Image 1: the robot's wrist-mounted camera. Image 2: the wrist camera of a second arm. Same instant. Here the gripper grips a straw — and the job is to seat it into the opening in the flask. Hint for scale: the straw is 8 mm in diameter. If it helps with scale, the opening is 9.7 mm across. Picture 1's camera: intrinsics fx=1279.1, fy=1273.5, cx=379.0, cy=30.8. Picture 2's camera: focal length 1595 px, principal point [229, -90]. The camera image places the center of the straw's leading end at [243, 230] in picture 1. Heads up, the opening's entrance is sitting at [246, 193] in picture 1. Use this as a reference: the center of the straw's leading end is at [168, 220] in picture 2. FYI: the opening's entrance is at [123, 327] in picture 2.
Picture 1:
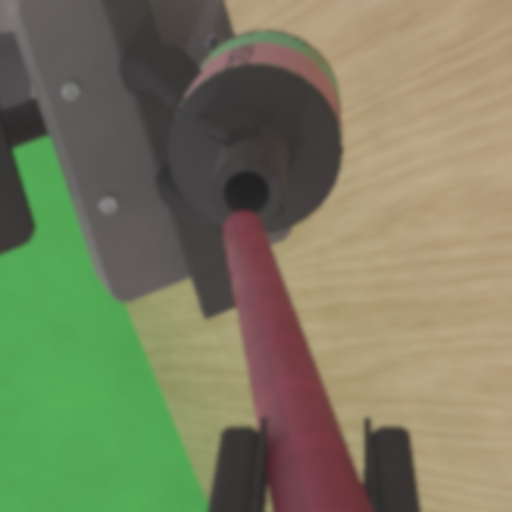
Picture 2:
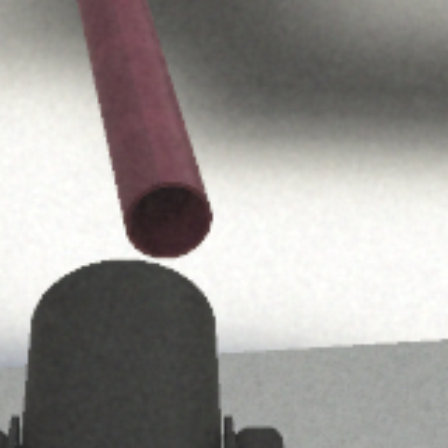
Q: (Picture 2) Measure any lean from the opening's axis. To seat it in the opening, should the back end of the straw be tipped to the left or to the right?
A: right

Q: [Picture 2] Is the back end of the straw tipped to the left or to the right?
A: left

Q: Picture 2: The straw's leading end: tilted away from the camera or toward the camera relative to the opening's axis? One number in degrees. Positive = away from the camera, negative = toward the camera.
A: -8

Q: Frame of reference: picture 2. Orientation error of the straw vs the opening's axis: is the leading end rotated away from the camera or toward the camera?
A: toward

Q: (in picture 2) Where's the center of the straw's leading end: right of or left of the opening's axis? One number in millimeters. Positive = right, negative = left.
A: 3.9

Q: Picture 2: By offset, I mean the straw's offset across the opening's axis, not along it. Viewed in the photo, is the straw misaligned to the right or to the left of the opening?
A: Right

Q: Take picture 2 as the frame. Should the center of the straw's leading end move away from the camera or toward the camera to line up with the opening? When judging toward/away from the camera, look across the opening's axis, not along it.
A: away
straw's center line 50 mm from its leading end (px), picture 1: [257, 281]
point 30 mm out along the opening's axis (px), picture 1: [236, 239]
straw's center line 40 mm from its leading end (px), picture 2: [121, 36]
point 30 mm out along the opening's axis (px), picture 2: [127, 115]
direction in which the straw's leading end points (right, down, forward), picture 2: [0.17, 0.34, -0.93]
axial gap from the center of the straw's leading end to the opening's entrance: 12.5 mm
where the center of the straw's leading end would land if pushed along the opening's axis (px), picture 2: [170, 318]
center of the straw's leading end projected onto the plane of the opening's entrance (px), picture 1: [247, 212]

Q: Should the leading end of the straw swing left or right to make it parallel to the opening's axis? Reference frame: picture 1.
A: right
